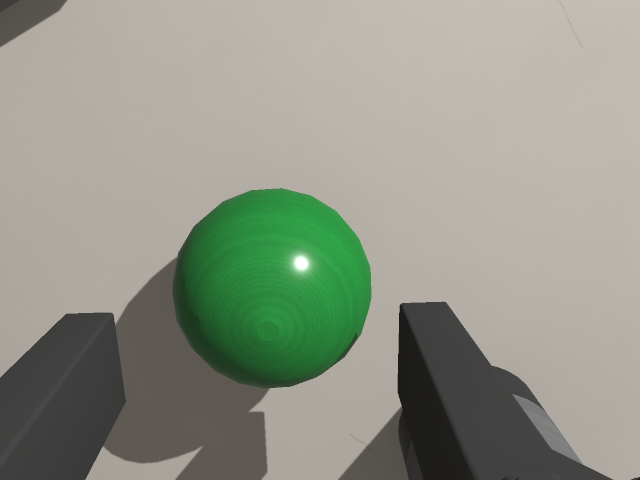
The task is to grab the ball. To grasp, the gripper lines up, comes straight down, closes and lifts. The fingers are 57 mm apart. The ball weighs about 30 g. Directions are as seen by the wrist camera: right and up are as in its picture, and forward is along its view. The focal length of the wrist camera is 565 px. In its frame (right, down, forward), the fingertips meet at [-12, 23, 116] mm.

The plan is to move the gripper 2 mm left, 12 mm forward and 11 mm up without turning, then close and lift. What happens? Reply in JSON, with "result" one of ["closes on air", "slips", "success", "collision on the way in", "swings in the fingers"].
{"result": "success"}

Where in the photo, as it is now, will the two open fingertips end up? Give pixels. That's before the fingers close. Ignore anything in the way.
[131, 300] and [384, 292]

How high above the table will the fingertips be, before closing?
28 mm
